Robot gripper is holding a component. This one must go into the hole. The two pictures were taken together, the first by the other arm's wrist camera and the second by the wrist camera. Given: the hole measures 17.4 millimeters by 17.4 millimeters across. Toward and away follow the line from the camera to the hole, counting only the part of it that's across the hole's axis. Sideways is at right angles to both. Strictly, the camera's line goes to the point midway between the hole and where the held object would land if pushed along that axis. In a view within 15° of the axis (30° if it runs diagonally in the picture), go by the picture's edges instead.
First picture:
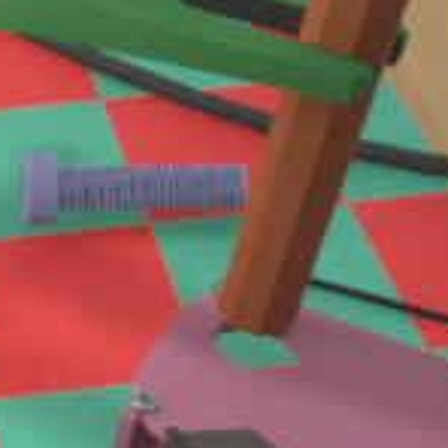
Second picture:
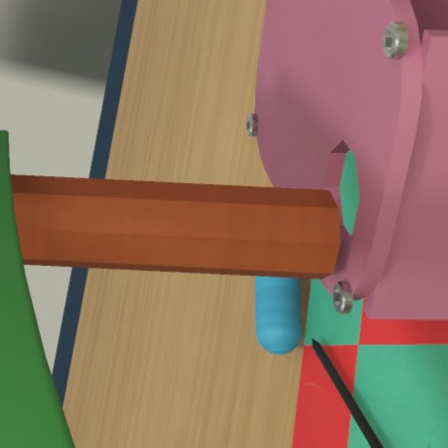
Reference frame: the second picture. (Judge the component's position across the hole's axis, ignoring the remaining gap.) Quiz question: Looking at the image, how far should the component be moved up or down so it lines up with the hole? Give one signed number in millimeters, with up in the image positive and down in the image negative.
+7.8 mm

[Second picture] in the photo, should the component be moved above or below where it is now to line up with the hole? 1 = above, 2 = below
1

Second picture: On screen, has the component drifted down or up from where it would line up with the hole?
Down

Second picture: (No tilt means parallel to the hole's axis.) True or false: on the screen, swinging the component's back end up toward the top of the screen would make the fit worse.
True

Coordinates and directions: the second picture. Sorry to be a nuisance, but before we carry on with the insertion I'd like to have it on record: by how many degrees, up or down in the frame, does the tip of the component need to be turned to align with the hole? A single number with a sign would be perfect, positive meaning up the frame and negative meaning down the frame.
+2°

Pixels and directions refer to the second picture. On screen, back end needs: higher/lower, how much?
Lower, 2°
